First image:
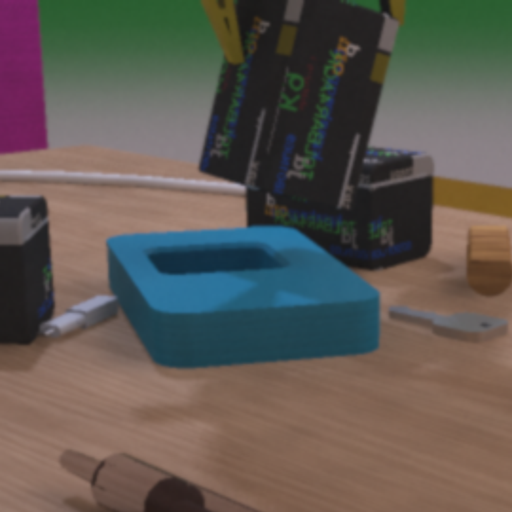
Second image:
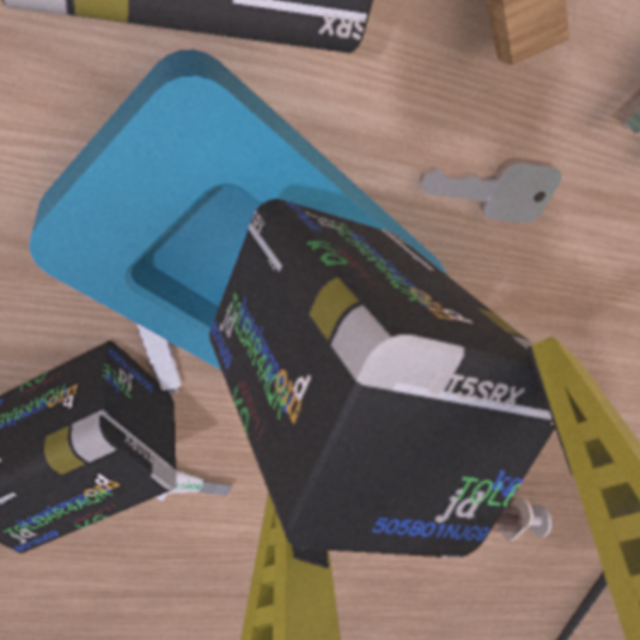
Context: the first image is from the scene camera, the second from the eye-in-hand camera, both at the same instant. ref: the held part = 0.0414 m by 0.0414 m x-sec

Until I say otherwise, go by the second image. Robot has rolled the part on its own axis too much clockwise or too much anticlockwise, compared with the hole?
anticlockwise
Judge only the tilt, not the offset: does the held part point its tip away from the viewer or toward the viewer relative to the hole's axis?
Away
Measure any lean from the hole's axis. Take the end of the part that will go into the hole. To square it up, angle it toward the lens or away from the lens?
Toward the lens
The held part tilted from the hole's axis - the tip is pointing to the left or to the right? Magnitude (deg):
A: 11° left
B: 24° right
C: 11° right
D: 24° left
A
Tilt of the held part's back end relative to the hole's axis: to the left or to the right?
Right
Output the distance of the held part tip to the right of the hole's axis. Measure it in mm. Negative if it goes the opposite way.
19
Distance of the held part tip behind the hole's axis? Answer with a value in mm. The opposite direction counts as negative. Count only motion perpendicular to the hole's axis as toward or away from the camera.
-7
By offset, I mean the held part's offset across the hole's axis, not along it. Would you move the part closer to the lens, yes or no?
No
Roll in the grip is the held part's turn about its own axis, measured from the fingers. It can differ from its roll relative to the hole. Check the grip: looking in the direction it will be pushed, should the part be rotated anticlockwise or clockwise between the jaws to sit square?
It should be rotated clockwise between the jaws.
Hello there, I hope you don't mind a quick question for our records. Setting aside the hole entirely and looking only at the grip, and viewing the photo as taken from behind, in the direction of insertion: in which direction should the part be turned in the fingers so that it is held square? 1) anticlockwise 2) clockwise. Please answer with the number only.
2
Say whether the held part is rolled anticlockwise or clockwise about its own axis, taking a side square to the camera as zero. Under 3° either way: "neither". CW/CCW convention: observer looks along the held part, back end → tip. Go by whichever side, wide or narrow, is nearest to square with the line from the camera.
Anticlockwise
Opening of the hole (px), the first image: [214, 257]
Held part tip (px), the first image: [274, 191]
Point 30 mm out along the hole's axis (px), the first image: [212, 169]
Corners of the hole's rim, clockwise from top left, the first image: [144, 248], [260, 241], [289, 266], [164, 274]
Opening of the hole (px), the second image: [228, 271]
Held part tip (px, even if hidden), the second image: [305, 290]
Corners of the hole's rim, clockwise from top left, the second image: [122, 279], [223, 181], [330, 263], [231, 344]
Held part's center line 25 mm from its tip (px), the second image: [343, 341]
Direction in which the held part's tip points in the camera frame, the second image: [-0.26, -0.43, 0.86]
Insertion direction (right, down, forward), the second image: [-0.12, -0.65, 0.75]
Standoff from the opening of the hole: 23 mm
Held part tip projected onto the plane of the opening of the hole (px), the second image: [291, 237]
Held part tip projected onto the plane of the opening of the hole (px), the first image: [275, 257]
